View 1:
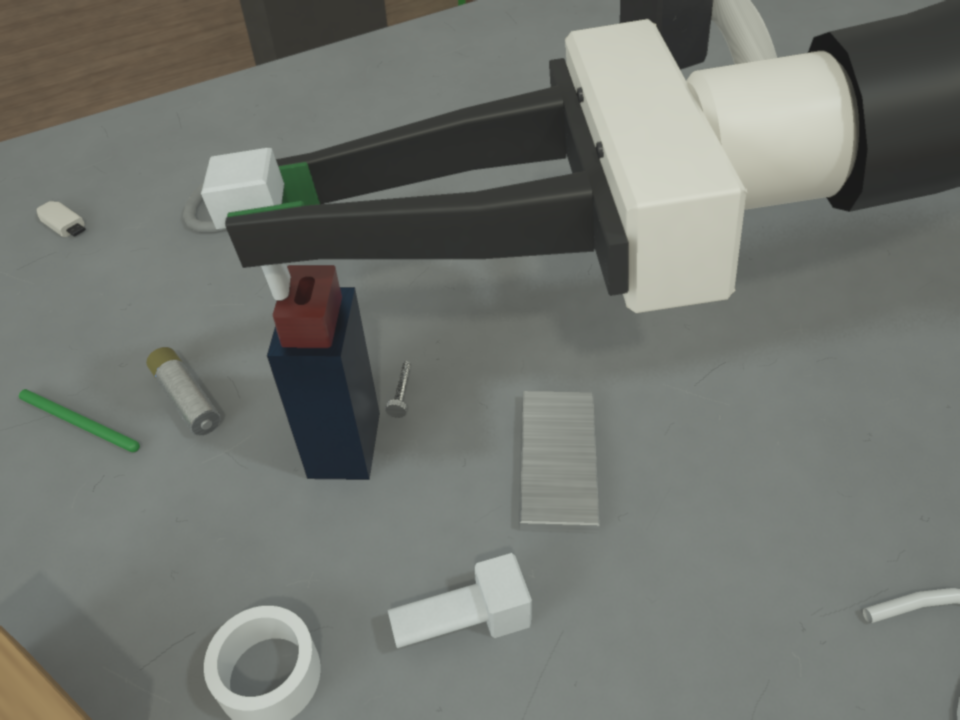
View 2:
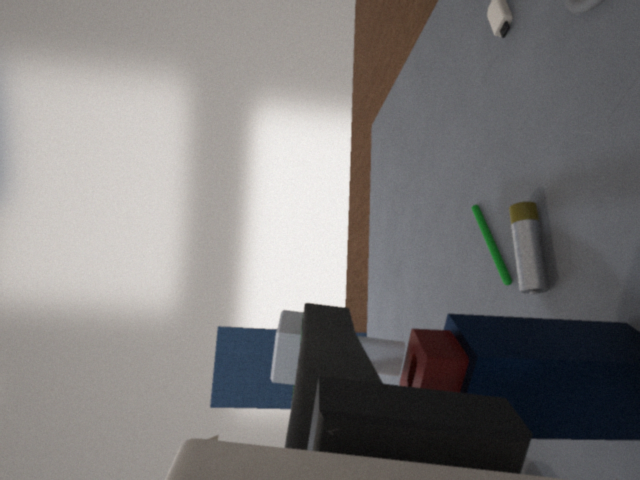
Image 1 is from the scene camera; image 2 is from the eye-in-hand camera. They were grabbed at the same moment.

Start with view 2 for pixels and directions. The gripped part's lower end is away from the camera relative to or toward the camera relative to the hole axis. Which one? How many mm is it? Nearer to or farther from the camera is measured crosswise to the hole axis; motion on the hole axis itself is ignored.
Away, 6.2 mm
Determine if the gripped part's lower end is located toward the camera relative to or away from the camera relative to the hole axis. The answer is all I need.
Away
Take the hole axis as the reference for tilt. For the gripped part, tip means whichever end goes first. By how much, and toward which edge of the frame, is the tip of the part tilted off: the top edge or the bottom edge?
5° toward the bottom edge
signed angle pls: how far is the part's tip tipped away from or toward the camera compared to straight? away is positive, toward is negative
-3°
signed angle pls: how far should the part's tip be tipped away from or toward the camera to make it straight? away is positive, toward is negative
+3°
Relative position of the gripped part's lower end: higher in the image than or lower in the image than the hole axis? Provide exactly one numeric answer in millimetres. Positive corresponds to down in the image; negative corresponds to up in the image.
-4.6
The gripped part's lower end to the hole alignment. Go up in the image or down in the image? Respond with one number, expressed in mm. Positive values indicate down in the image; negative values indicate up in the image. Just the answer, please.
4.6
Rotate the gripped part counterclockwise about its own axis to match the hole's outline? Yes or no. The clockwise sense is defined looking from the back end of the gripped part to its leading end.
No
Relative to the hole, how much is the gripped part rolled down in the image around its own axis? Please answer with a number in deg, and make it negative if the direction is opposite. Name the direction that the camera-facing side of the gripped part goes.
-8
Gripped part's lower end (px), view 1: [282, 286]
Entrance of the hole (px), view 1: [304, 290]
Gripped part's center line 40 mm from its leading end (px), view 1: [246, 193]
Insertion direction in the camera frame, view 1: [0.03, 0.67, 0.74]
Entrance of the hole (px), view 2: [412, 371]
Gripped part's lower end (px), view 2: [401, 359]
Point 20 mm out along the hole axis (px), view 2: [359, 370]
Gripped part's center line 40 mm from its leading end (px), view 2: [300, 346]
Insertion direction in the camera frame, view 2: [0.99, 0.07, 0.11]
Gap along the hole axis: 2.1 mm
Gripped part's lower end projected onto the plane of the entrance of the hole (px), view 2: [406, 359]
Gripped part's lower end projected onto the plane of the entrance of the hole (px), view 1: [283, 290]
